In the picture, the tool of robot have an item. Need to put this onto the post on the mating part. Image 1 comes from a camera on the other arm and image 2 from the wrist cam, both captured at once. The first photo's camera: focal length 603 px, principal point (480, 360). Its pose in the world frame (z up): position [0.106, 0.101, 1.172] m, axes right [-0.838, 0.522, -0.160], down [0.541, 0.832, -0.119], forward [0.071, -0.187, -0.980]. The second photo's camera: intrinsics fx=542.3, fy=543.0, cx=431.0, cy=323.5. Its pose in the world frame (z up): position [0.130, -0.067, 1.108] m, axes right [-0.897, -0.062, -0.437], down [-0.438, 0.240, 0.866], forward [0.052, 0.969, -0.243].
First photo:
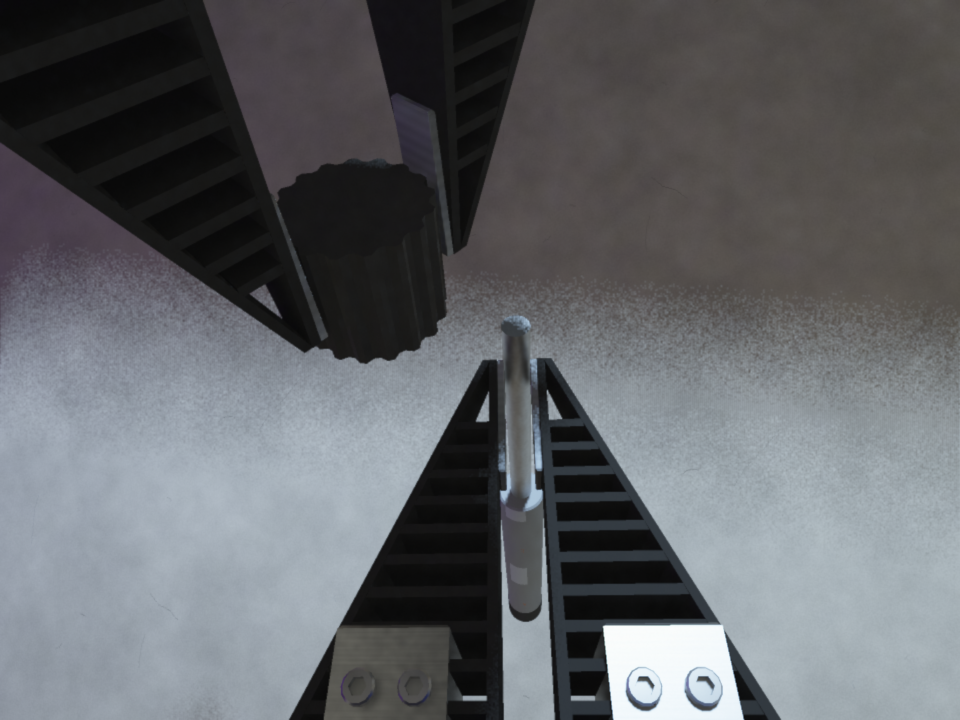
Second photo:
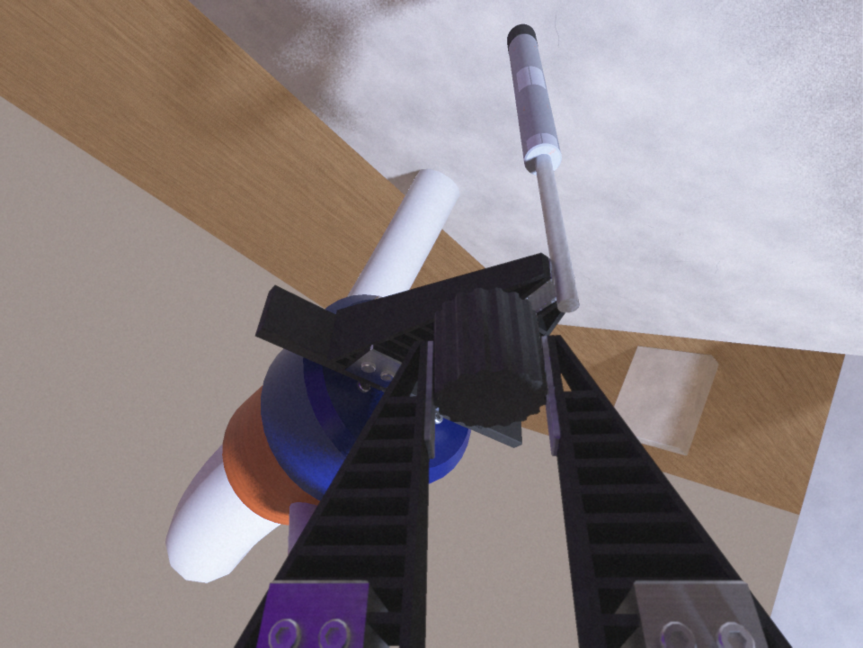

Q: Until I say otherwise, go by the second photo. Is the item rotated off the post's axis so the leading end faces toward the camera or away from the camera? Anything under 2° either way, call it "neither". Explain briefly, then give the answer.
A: Leading end at (484, 321)
20 mm back along its center line: (490, 390)
If it were straight, that would be at (487, 389)
The difference has a component of 1.3 px away from the camera
At about 2.44 px/mm, that's 1.3 / 2.44 = 0.5 mm
Its back end leans asin(0.5 / 20) = 1° that way, so its leading end points toward the camera
Answer: neither
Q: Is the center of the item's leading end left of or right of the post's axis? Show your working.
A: Leading end at (484, 321), post at (568, 305)
Gap along the axis ≈ 14.3 mm
Pushed straight on, it lands at (483, 280)
Its miss has a component of 82.2 px left
Scale that way ≈ 3.73 px/mm
Offset = 82.2 / 3.73 = 22.0 mm
Answer: left
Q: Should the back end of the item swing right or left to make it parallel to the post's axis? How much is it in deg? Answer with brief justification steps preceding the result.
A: Leading end at (484, 321)
20 mm back along its center line: (490, 390)
If it were straight, that would be at (487, 389)
The difference has a component of 1.8 px right
At about 4.42 px/mm, that's 1.8 / 4.42 = 0.4 mm
Its back end leans asin(0.4 / 20) = 1° that way, so its leading end points left
Answer: 1° left
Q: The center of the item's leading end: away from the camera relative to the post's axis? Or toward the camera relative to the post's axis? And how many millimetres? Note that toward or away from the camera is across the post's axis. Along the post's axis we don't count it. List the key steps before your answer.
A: The second photo: leading end at (484, 321), post at (568, 305)
The first photo: leading end at (376, 309), post at (515, 325)
Let g be the gap along the axis, d the offset away from the second photo's camera, and s the offset to the right in the second photo
s ≈ -22.1 mm
In the second photo it looks 0.4 mm out along the axis: 0.76 g + 0.65 d + 0.06 s = 0.4
In the first photo it looks 4.0 mm out along the axis: 0.69 g - 0.46 d + 0.56 s = 4.0
Solving: g = 14.3 mm, d = -14.1 mm
Answer: 14.1 mm toward
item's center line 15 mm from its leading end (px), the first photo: (361, 243)
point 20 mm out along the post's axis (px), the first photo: (512, 249)
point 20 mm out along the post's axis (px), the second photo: (579, 364)
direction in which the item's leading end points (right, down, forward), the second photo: [0.00, -0.78, 0.62]
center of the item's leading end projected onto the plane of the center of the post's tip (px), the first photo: (390, 360)
